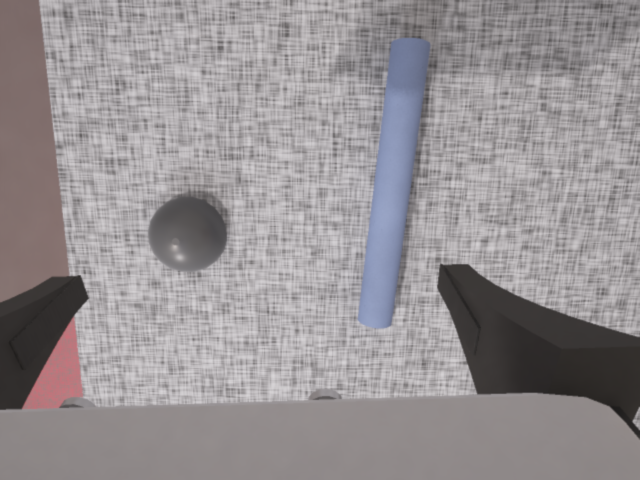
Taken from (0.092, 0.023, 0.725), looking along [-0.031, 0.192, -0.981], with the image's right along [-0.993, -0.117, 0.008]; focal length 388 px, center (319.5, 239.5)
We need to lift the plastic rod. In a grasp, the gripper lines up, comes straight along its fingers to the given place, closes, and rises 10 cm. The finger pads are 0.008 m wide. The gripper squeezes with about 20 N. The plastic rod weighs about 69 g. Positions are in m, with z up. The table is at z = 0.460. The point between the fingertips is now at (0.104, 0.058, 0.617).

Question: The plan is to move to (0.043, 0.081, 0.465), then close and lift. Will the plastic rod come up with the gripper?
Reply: Yes
